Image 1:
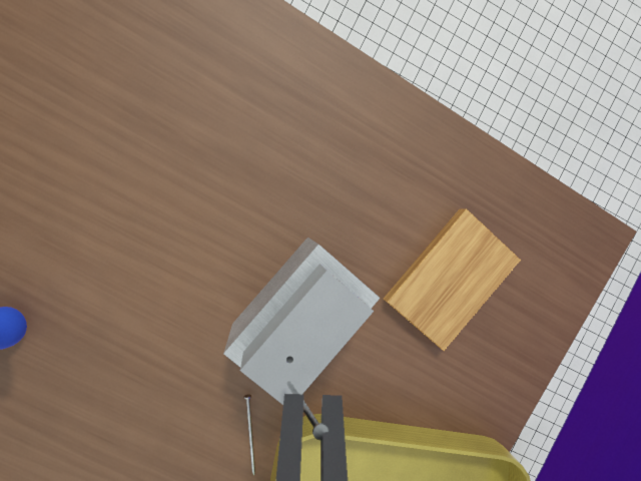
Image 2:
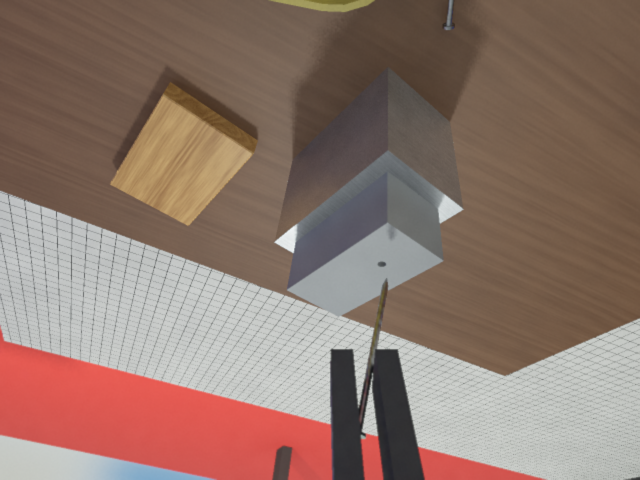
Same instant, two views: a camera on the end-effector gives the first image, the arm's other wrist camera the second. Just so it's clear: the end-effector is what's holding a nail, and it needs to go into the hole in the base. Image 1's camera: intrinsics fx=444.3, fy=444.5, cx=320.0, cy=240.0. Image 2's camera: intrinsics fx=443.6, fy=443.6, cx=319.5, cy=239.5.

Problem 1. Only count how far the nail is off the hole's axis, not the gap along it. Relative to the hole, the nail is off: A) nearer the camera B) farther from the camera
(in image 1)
B
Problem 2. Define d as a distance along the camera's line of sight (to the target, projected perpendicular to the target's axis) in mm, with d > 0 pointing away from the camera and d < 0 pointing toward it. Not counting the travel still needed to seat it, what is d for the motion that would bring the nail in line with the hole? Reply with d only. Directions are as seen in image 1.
-6.0
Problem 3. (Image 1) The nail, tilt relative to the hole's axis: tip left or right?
Left
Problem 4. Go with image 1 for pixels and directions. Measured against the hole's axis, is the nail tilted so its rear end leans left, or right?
Right
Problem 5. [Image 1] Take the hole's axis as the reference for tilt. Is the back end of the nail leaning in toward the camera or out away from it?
toward
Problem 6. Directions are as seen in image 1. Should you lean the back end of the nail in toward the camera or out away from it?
away
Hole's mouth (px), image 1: [289, 359]
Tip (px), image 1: [287, 381]
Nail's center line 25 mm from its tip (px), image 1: [299, 400]
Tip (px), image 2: [386, 278]
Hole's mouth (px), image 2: [381, 264]
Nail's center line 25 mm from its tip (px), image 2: [375, 339]
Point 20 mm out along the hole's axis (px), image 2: [381, 307]
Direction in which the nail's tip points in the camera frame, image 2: [0.24, -0.79, 0.56]
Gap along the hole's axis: 11.0 mm
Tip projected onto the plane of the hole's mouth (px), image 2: [386, 254]
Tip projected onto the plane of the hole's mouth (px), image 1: [286, 372]
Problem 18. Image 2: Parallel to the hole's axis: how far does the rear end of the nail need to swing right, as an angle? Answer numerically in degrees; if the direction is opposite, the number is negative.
9
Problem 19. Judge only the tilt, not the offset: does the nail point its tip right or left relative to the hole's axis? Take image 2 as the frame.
Right
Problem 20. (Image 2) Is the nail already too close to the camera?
Yes
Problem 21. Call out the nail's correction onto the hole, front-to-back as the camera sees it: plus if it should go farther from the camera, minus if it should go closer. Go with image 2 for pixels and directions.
+6.1 mm
